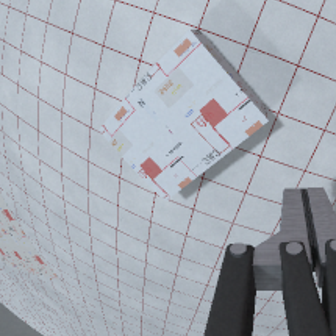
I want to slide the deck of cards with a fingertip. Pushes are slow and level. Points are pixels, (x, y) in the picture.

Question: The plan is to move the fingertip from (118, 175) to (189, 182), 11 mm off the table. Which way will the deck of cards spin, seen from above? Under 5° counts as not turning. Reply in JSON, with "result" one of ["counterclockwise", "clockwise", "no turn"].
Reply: {"result": "counterclockwise"}
